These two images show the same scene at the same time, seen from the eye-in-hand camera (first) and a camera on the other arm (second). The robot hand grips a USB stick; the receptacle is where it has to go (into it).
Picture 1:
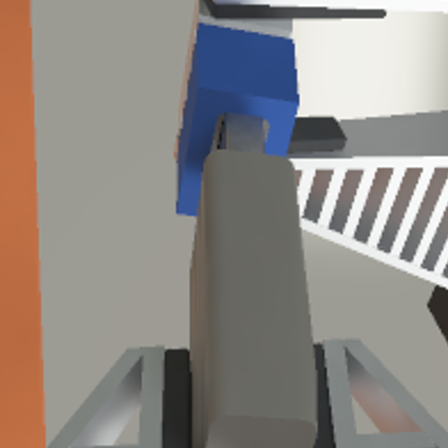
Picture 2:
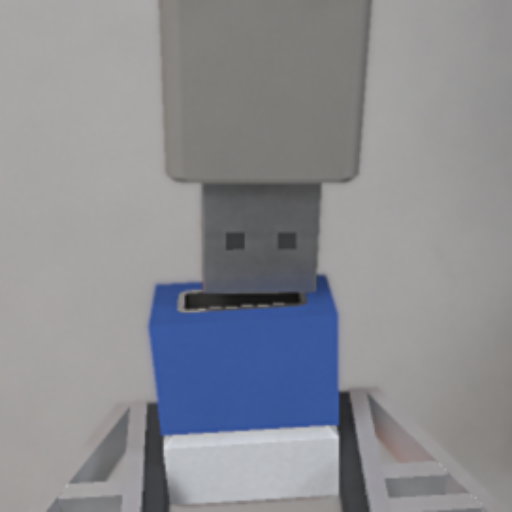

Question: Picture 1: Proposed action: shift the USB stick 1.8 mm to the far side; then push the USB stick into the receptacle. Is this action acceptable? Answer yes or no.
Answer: No. Swing the USB stick's back end 4 deg to the far side, pivoting on its tip. Turn it 2 deg clockwise, as seen from its back end. Then make that move, and slide it straight in.
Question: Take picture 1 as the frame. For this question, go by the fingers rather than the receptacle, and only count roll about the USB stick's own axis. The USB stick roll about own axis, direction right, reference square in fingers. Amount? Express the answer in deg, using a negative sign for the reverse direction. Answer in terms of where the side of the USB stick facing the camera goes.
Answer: 10
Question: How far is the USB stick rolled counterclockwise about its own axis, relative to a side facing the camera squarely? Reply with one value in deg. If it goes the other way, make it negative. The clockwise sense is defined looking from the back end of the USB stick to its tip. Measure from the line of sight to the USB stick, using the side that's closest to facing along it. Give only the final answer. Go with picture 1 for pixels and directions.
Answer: -10
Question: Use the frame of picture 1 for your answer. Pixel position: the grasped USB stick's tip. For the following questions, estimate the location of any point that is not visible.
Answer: x=237, y=156
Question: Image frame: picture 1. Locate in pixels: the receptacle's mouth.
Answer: x=235, y=161
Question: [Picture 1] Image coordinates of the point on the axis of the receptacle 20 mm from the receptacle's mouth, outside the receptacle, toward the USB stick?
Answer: x=238, y=277
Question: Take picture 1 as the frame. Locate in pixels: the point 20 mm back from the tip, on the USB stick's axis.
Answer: x=242, y=265
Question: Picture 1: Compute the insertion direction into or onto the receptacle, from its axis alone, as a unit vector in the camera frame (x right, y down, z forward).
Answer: [-0.06, -0.79, 0.61]
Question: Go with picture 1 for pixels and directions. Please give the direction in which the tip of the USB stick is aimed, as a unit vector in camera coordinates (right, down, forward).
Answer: [-0.07, -0.75, 0.66]
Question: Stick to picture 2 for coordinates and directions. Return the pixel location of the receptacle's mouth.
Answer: x=242, y=298
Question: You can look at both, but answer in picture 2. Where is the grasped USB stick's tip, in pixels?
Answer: x=258, y=286
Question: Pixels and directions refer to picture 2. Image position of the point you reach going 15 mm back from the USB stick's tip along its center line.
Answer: x=260, y=140
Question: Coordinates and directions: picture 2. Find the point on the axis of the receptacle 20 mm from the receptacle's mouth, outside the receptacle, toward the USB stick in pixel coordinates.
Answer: x=229, y=101
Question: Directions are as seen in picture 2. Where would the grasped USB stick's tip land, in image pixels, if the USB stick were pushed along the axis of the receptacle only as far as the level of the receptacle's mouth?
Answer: x=259, y=297
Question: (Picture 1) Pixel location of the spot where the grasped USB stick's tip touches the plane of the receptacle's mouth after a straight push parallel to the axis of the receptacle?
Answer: x=237, y=149
